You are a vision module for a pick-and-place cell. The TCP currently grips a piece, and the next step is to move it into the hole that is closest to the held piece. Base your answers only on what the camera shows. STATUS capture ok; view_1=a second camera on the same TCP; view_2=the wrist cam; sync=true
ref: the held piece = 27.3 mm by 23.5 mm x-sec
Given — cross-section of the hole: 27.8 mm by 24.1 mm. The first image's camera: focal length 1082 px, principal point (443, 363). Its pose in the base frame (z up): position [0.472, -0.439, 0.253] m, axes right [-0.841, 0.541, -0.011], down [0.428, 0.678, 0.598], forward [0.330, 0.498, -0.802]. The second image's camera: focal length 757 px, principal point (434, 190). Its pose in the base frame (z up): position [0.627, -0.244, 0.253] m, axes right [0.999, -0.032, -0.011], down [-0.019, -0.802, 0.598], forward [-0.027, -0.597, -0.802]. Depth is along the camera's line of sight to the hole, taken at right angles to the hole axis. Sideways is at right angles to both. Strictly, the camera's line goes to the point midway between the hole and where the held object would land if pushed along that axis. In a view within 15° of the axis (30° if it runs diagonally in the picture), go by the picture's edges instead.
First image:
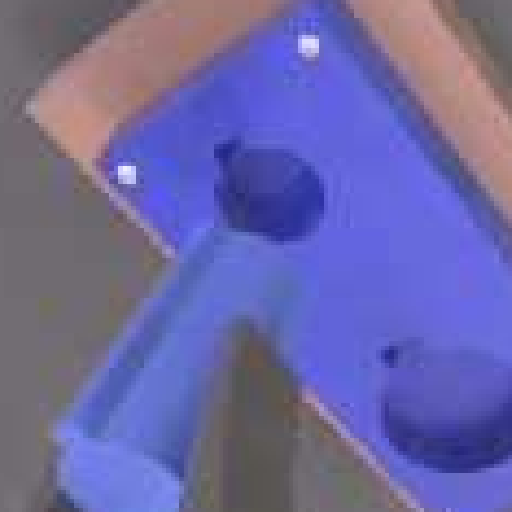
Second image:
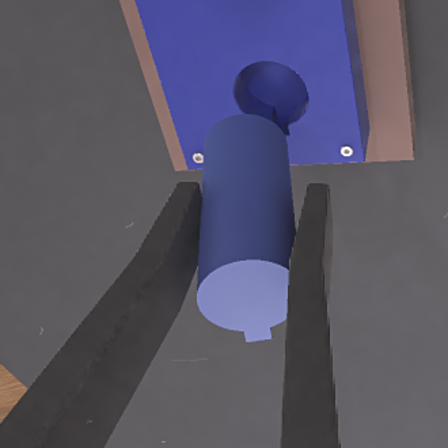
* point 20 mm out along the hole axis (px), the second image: (258, 127)
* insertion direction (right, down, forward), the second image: [0.01, -0.60, 0.80]
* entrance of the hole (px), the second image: (271, 95)
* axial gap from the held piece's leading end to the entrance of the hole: 33.4 mm
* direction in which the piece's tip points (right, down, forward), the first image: [0.22, -0.63, 0.74]
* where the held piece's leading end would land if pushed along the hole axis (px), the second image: (267, 91)
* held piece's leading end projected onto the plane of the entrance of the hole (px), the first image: (277, 202)
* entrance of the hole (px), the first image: (270, 198)
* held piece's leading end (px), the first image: (254, 282)
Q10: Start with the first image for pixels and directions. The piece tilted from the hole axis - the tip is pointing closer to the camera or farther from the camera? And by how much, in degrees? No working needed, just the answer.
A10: 8° closer
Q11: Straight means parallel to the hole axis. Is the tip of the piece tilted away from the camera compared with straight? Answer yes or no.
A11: no
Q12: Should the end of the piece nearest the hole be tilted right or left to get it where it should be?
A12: left
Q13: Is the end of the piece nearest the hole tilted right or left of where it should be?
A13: right
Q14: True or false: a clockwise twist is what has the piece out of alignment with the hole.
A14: True
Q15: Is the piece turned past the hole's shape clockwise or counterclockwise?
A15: clockwise
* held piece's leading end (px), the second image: (246, 148)
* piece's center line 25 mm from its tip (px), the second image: (247, 203)
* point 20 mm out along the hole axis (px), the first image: (257, 244)
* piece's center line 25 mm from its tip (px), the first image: (206, 362)
